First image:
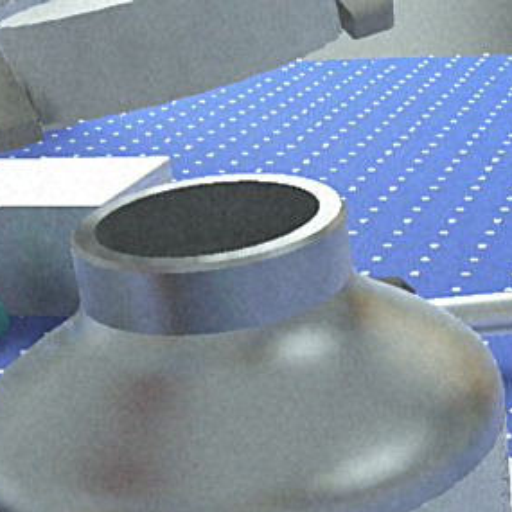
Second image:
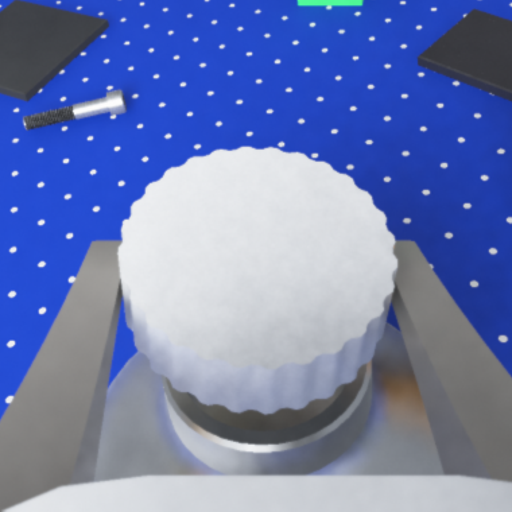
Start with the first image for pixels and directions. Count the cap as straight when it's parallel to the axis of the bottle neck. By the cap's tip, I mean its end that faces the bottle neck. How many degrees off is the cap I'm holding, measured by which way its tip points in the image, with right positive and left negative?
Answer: 8°

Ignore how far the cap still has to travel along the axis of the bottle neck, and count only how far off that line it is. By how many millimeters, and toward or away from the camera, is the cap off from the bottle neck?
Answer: 2.7 mm away from the camera.

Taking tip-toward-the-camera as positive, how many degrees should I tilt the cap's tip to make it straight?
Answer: -5 degrees
